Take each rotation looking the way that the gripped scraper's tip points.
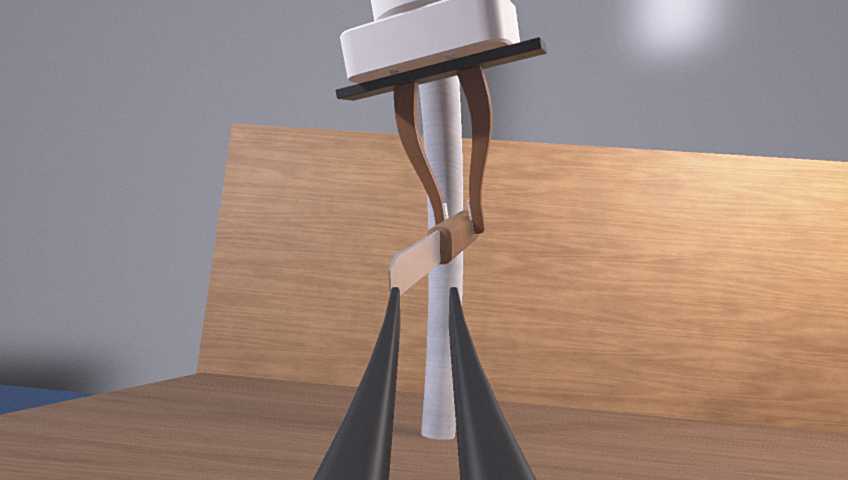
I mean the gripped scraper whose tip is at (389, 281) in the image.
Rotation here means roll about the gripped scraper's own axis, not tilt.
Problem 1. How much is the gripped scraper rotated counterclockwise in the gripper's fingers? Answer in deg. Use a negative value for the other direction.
9
